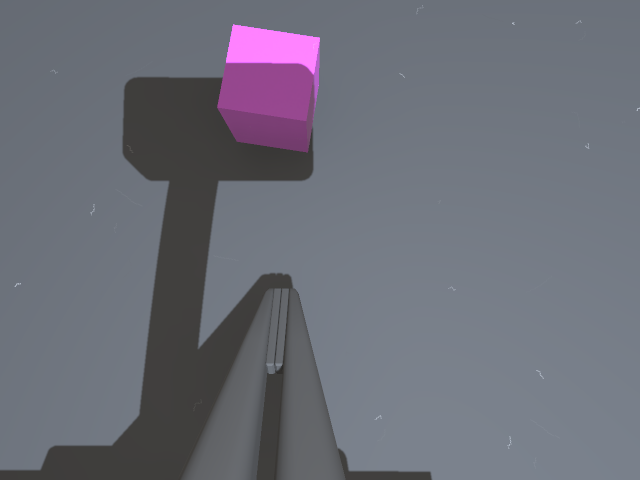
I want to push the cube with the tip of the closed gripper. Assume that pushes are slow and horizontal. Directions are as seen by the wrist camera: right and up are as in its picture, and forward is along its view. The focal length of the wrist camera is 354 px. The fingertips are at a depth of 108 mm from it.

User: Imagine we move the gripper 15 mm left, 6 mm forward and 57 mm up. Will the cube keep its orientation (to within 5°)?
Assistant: No.

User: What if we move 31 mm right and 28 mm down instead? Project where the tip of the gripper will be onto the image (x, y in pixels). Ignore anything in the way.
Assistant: [384, 386]
